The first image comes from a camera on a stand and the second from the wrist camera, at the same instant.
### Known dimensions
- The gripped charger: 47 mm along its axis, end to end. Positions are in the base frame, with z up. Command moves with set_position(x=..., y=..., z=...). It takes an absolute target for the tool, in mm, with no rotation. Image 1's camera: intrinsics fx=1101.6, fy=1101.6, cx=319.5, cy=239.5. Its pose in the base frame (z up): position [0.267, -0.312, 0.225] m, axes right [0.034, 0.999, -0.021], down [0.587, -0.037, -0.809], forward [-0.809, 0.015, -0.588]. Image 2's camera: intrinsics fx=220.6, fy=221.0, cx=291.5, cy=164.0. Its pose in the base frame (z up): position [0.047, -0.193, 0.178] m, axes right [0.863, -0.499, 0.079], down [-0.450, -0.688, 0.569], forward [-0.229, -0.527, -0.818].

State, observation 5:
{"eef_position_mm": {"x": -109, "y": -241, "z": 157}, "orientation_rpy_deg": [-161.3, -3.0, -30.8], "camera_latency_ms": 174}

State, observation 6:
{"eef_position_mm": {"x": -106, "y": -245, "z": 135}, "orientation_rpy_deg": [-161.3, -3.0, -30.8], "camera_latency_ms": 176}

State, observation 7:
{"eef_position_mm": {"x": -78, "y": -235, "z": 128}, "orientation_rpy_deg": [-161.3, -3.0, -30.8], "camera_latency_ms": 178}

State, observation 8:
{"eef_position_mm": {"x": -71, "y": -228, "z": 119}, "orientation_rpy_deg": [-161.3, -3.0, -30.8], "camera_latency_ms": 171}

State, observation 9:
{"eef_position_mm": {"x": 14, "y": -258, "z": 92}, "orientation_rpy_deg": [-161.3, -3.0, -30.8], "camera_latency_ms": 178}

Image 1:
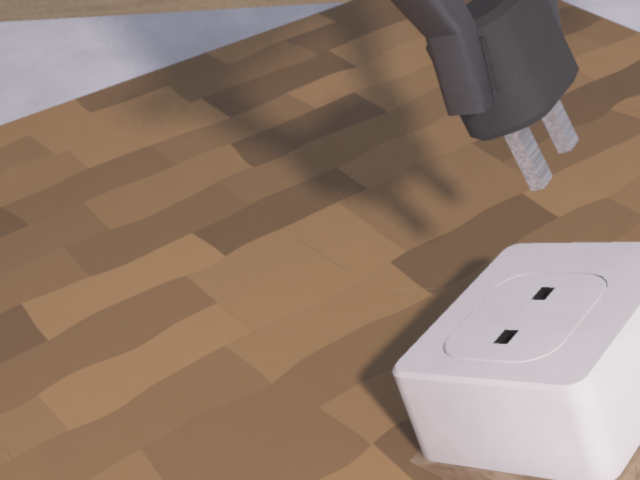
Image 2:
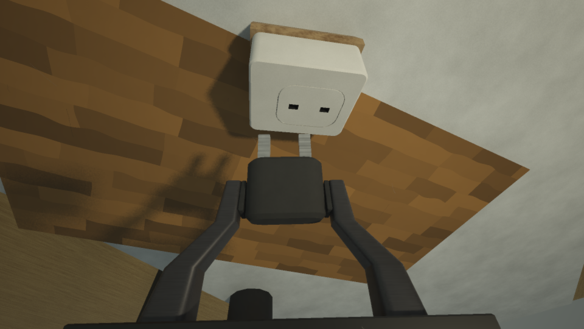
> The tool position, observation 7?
{"x": -78, "y": -235, "z": 128}

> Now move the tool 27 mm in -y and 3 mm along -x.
set_position(x=11, y=-285, z=92)
